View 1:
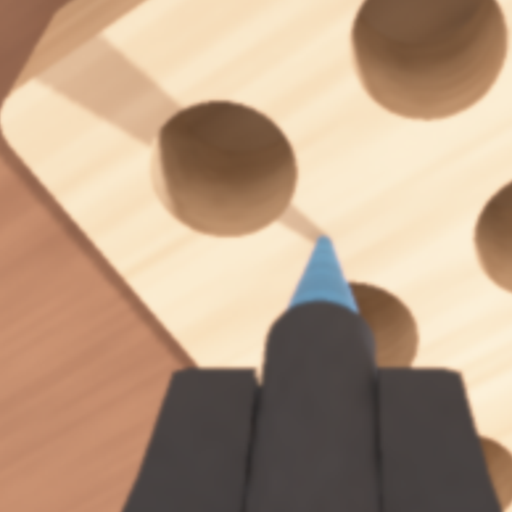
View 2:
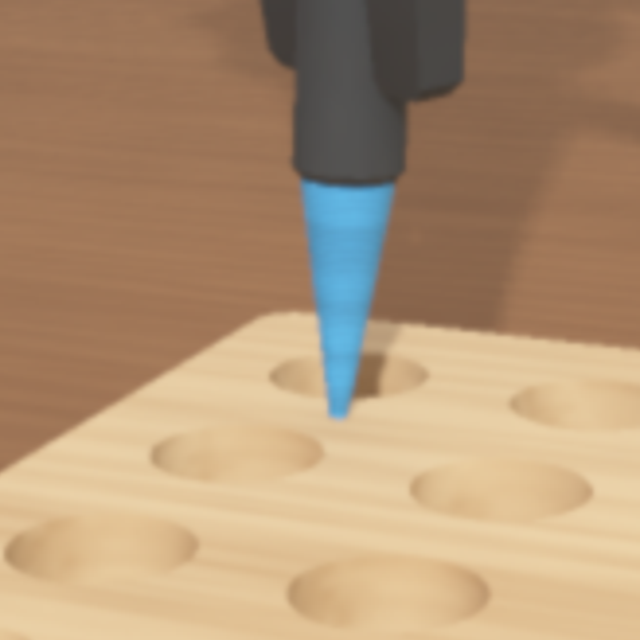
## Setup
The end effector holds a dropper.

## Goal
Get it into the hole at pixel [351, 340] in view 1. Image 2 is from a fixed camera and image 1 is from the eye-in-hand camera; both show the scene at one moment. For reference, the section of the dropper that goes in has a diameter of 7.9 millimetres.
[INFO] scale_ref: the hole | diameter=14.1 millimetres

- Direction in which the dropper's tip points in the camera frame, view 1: [0.00, -0.55, 0.83]
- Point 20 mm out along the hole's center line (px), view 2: x=232, y=210
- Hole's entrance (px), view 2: x=237, y=453
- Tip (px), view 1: x=324, y=242
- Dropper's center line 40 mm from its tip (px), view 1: x=314, y=481
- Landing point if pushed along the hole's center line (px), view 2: x=338, y=418
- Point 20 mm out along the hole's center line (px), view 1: x=351, y=460
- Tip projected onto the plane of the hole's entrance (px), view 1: x=324, y=241
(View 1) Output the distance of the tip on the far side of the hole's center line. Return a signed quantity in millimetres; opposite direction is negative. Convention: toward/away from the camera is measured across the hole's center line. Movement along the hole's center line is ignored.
-11
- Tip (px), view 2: x=338, y=415
